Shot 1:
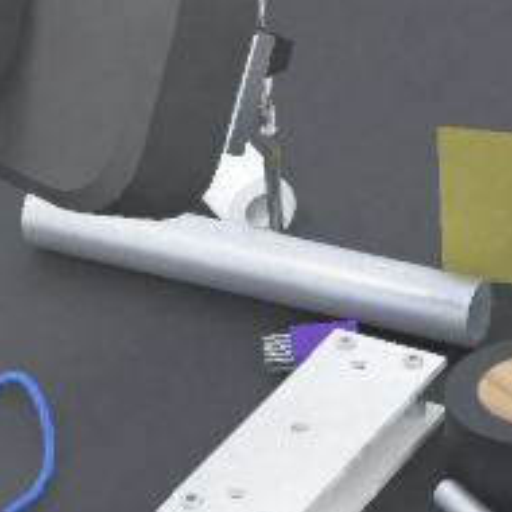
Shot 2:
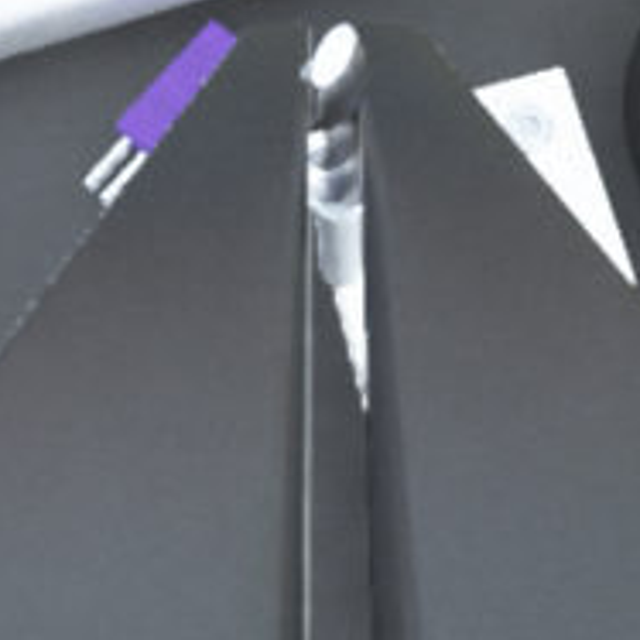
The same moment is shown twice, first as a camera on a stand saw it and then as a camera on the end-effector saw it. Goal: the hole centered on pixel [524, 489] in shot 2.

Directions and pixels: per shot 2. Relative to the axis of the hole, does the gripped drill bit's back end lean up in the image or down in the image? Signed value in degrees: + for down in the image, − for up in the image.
0

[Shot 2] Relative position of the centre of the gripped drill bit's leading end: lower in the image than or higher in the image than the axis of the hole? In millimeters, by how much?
13.8 mm higher

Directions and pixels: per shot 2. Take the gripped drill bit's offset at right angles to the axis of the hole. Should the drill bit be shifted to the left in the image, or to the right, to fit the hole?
It should be shifted to the right.
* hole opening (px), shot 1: (299, 426)
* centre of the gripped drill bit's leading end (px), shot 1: (277, 229)
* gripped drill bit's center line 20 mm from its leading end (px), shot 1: (269, 147)
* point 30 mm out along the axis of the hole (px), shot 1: (290, 309)
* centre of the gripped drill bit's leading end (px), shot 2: (342, 266)
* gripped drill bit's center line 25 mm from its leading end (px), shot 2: (339, 192)
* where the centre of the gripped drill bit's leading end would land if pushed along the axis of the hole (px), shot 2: (342, 338)
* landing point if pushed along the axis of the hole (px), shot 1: (288, 372)

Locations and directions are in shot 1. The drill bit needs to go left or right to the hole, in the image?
Right
